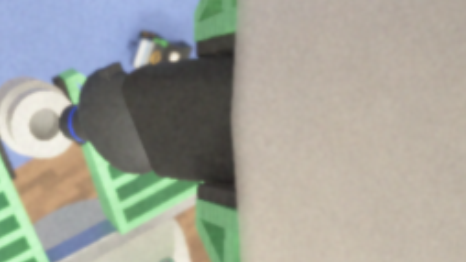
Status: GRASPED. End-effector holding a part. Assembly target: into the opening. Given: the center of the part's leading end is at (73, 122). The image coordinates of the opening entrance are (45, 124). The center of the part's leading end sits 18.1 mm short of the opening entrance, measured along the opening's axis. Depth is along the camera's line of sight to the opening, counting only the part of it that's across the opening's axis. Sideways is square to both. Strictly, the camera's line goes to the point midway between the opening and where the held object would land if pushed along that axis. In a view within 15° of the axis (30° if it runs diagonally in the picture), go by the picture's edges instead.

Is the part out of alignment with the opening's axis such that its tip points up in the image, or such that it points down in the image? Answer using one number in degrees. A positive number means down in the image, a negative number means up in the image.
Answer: 15

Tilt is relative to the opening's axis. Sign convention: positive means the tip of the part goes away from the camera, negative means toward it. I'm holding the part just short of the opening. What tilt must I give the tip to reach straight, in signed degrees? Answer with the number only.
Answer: 8

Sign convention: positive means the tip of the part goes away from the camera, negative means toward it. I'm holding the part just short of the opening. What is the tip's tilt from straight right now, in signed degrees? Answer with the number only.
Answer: -8
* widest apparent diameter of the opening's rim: 34 px
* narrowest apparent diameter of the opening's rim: 32 px
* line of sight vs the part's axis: 32°
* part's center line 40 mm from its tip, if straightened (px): (164, 170)
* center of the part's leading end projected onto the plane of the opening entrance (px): (49, 109)
